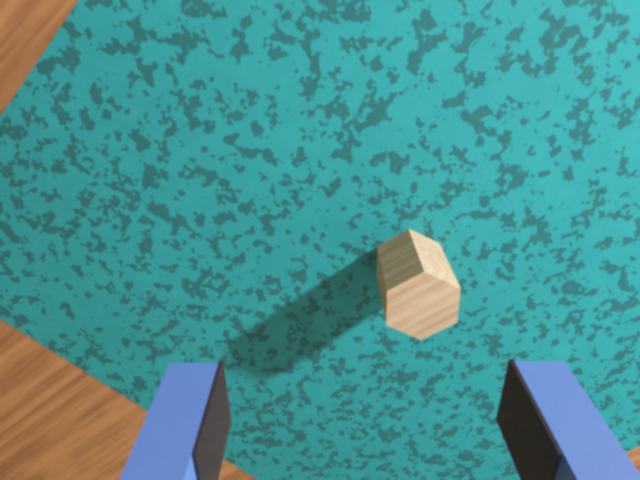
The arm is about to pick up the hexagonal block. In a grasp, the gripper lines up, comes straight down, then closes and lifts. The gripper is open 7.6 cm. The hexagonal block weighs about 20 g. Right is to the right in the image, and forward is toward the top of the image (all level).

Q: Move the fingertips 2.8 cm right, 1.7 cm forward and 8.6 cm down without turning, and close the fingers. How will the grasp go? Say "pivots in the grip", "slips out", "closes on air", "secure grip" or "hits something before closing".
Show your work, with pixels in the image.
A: Open fingertips: (327, 211) and (506, 209)
Their height above the table: 2.2 cm
Way in: clear.
Between the pads: nothing. They close 0.8 cm to the side of it.
Answer: closes on air

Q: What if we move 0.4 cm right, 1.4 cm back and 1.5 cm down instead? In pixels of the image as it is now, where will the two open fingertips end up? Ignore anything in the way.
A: (253, 388) and (491, 387)

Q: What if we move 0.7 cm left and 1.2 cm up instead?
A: (191, 427) and (490, 426)

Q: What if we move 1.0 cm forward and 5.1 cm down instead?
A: (251, 267) and (458, 266)

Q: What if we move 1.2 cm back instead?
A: (231, 422) and (494, 421)

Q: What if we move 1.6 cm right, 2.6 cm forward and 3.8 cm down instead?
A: (291, 244) and (527, 242)

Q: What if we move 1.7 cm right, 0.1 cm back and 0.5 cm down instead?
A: (290, 381) and (553, 380)

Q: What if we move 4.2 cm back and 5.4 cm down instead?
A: (260, 369) and (440, 369)
